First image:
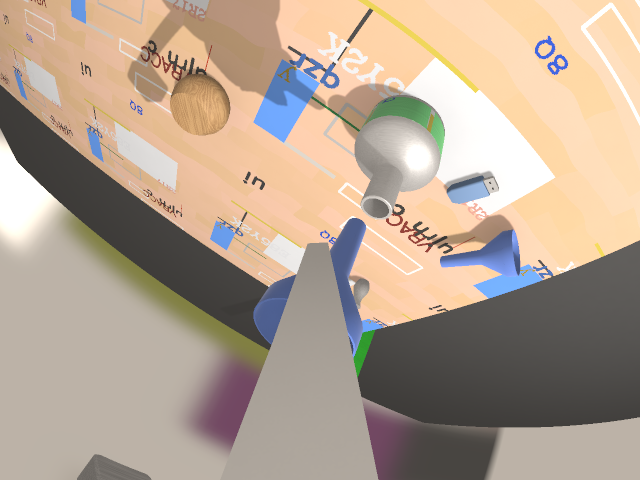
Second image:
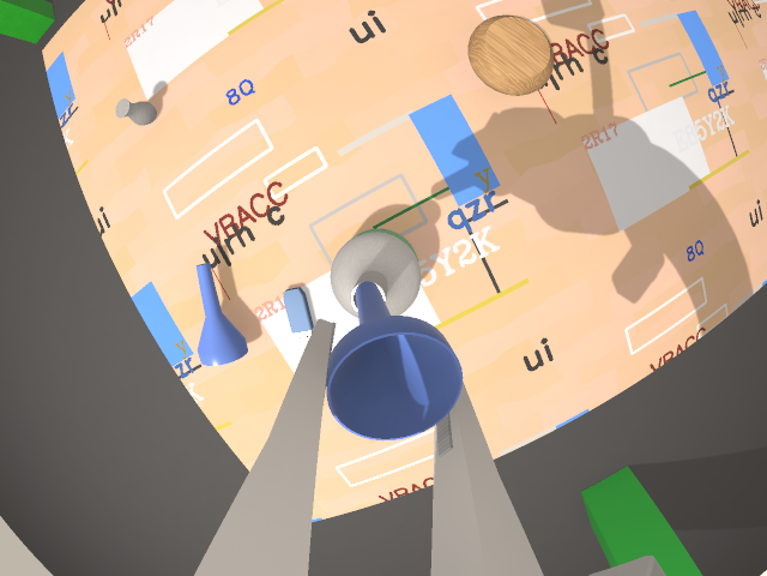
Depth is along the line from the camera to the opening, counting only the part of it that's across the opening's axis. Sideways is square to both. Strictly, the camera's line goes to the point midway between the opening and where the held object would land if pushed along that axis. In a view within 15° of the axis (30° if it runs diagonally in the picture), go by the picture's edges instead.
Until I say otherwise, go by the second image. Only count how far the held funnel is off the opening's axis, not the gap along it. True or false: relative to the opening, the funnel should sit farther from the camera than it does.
True
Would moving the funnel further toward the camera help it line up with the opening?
No
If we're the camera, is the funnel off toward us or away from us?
toward us
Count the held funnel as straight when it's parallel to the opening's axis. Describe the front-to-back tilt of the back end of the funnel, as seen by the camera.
Leaning away from the camera
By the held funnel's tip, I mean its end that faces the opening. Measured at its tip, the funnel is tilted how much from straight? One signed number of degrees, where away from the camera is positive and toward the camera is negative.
-4.8°
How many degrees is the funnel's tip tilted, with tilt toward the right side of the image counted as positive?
-14.4°
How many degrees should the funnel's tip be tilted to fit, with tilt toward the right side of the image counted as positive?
14.4°
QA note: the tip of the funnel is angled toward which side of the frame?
Left
